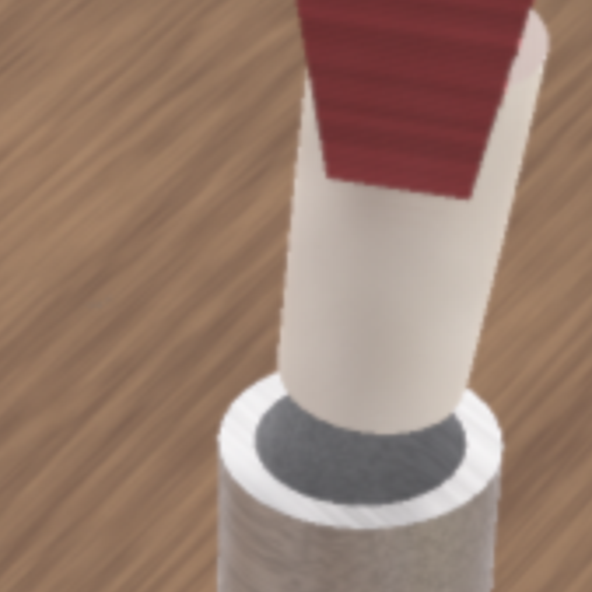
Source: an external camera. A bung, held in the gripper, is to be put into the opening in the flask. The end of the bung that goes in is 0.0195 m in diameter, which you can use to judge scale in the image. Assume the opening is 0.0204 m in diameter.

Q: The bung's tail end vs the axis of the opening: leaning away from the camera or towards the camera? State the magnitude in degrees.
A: 2° towards

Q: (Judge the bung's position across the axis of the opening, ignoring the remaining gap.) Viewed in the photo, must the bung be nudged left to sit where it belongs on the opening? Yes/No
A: Yes

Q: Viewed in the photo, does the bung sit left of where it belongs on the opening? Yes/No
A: No

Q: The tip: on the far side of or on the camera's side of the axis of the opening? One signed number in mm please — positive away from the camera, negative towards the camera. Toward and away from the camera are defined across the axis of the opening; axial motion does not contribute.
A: -0.1
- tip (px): x=371, y=373
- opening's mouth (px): x=360, y=440
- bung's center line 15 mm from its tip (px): x=393, y=245
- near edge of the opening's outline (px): x=357, y=506
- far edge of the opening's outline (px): x=363, y=377
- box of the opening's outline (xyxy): [253, 377, 467, 506]
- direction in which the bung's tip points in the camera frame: [-0.03, 0.73, 0.69]
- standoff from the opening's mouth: 8.1 mm
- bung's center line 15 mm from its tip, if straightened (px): x=378, y=242
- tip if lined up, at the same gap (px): x=363, y=372
